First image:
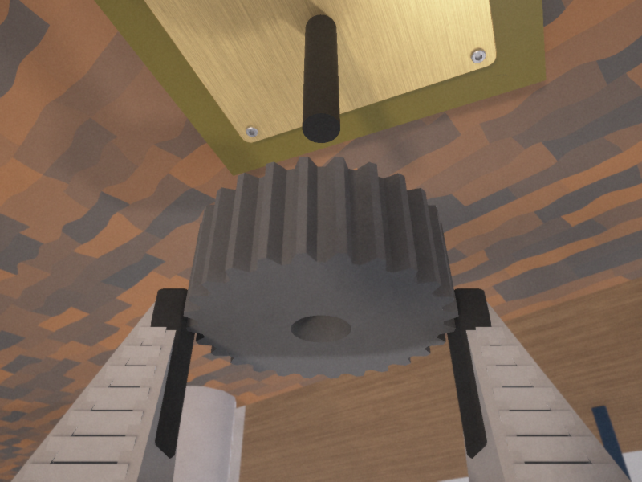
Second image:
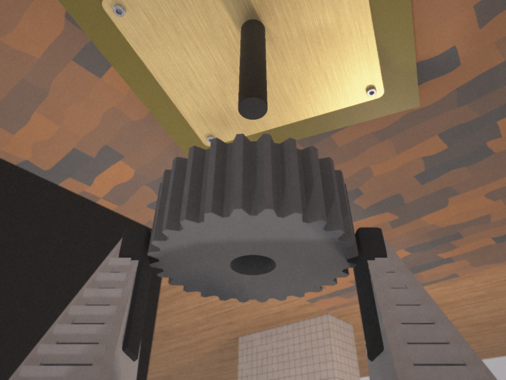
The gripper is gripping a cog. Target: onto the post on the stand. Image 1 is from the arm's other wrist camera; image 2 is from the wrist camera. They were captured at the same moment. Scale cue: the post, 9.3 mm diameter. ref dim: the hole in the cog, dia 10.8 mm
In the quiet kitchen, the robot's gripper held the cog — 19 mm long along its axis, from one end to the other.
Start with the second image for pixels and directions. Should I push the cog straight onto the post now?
Yes. It's lined up and straight, so push it straight on.
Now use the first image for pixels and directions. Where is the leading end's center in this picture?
[321, 242]
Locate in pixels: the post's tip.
[321, 128]
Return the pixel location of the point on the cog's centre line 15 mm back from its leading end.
[321, 309]
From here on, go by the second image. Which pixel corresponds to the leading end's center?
[252, 198]
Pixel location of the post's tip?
[252, 108]
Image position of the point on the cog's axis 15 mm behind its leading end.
[252, 249]
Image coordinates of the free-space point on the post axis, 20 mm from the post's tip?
[252, 157]
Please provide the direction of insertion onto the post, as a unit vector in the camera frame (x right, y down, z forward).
[0.00, -0.81, 0.59]
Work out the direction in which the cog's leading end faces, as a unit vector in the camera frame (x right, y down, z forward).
[0.00, -0.81, 0.59]
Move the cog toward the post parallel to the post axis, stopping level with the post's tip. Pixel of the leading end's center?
[253, 108]
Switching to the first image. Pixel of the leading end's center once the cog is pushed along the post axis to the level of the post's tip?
[320, 128]
